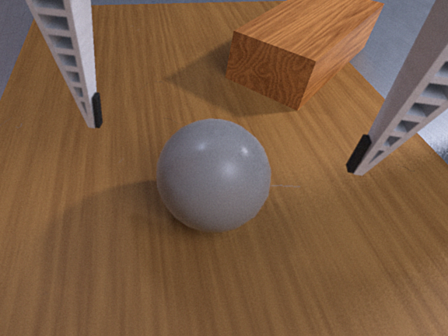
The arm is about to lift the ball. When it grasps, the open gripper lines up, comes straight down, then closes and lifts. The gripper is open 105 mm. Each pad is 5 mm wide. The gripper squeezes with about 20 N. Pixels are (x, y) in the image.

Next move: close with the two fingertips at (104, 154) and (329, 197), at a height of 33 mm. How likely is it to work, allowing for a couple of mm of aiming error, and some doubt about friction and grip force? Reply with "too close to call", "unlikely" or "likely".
likely
